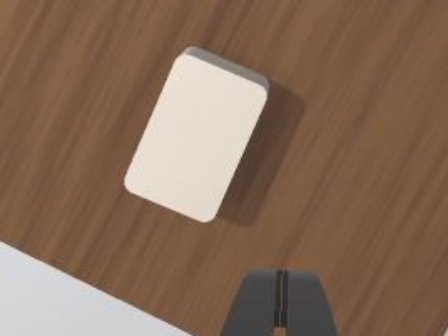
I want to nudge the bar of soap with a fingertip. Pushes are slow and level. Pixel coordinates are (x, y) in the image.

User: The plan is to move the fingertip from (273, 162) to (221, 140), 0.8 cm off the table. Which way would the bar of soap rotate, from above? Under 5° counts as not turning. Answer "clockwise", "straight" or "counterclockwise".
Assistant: straight

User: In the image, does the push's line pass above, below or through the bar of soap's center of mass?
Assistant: Through it

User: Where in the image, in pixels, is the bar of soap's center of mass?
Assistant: (198, 132)

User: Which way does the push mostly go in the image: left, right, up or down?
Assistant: left
